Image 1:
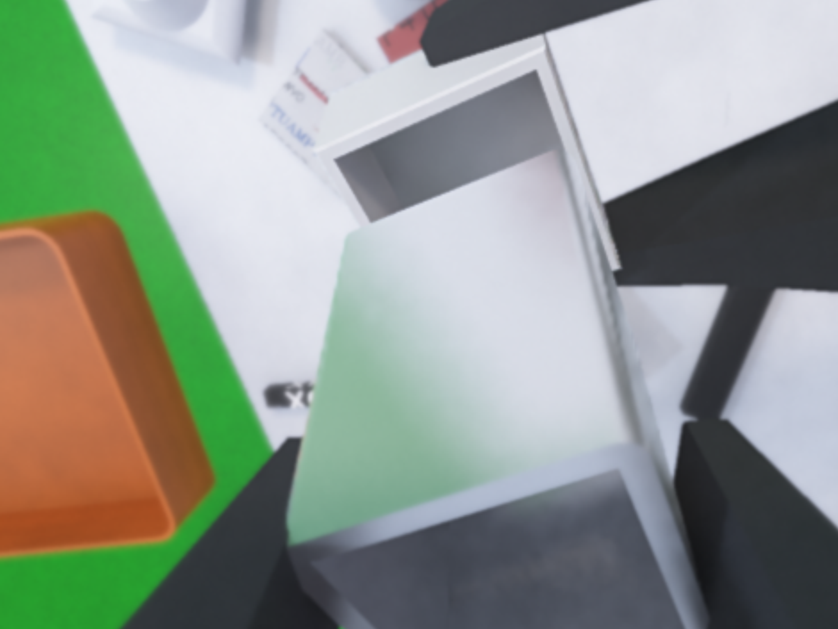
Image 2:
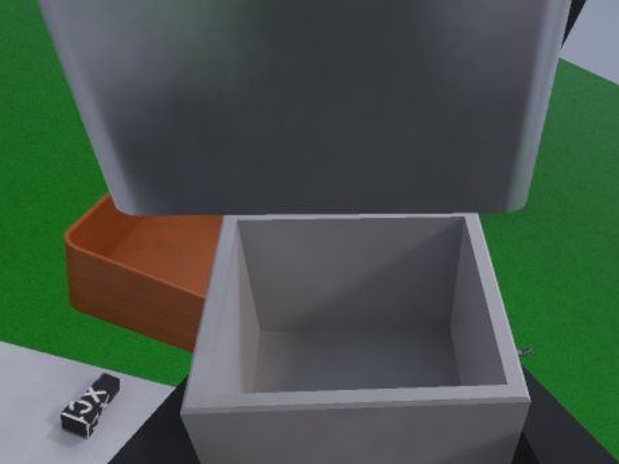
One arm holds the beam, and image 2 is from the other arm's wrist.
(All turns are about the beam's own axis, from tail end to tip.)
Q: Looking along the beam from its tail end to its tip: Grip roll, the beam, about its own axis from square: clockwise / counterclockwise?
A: Counterclockwise
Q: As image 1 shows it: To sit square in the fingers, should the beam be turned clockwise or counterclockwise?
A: Clockwise
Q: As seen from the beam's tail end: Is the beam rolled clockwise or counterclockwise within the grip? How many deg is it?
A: 19.8 degrees counterclockwise
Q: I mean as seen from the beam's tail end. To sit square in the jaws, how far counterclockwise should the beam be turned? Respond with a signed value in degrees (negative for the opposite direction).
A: -19.8
